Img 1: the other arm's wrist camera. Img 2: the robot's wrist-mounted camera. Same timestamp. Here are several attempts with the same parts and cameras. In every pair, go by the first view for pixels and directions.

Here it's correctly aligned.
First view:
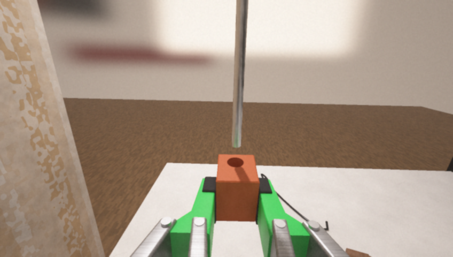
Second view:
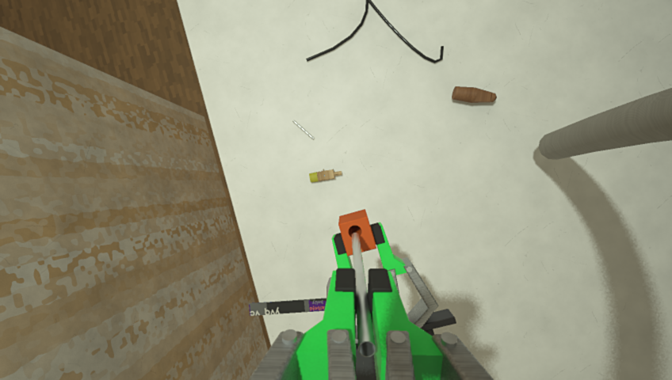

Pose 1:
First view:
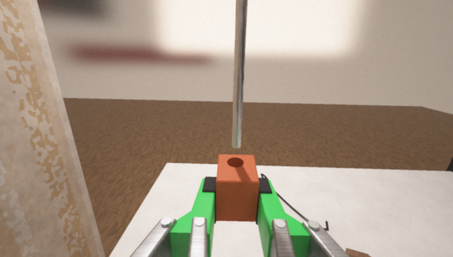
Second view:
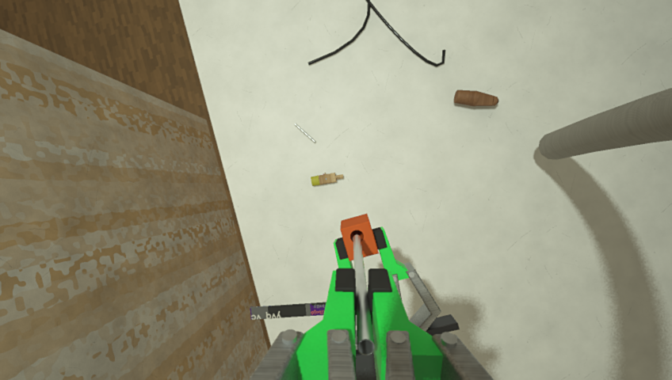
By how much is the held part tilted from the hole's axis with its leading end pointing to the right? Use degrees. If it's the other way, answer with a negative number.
0
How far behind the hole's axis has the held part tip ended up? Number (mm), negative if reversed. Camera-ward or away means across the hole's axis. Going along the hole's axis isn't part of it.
1.7
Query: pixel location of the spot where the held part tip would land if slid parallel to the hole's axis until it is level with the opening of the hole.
[235, 160]
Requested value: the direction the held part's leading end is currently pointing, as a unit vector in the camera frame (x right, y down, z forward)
[-0.01, 0.90, 0.43]

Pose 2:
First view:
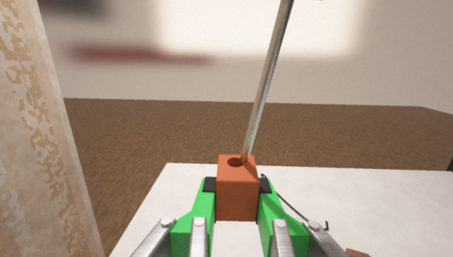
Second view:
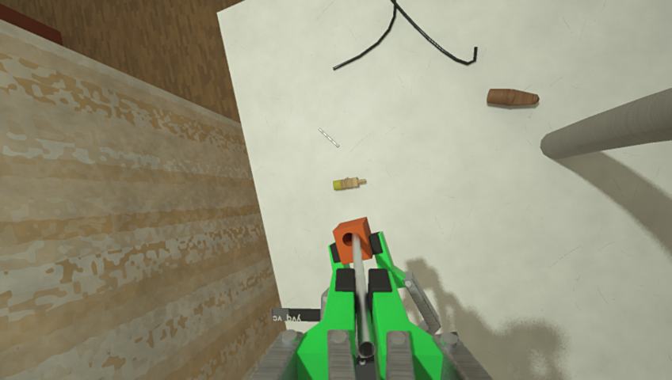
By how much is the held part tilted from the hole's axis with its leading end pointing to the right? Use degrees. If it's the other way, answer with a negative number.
-9
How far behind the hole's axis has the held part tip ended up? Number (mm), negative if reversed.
2.0
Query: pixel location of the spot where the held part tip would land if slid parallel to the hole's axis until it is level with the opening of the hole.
[243, 160]
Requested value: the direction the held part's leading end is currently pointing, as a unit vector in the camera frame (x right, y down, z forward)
[-0.17, 0.85, 0.50]

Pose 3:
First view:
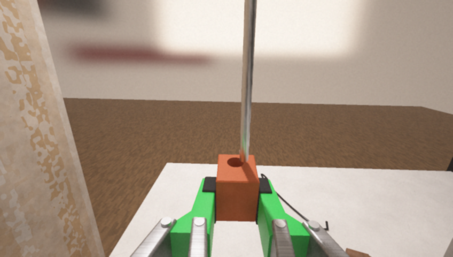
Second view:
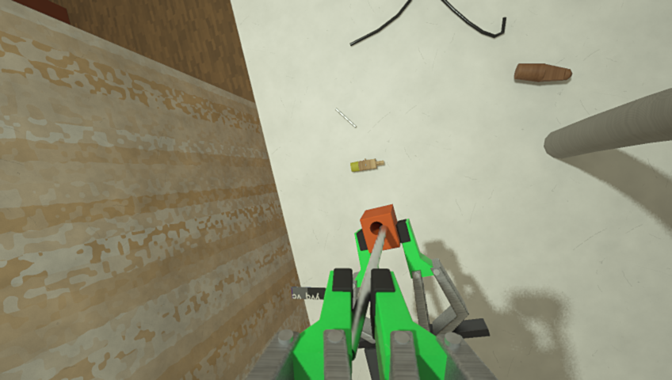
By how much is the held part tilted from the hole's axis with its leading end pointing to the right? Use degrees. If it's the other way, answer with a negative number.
1
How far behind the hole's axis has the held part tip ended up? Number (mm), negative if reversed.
-0.2
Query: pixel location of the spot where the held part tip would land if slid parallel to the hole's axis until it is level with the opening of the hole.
[243, 162]
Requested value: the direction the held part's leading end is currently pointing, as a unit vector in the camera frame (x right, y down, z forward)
[0.01, 0.89, 0.46]

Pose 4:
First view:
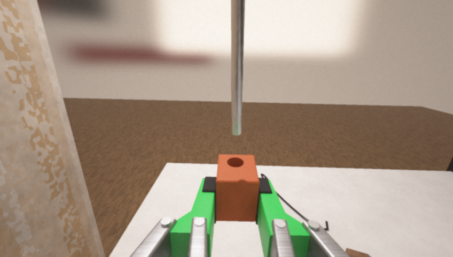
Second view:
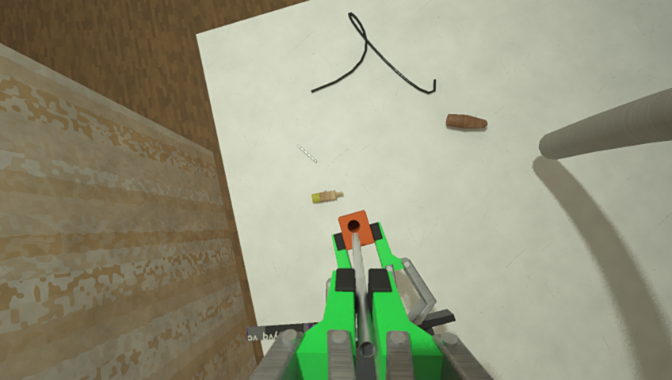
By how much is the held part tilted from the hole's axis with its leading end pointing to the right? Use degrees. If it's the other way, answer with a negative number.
1
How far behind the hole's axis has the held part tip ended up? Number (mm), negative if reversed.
-5.2
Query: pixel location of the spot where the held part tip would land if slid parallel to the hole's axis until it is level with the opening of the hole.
[234, 167]
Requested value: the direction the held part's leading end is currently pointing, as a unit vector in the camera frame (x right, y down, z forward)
[0.02, 0.83, 0.56]
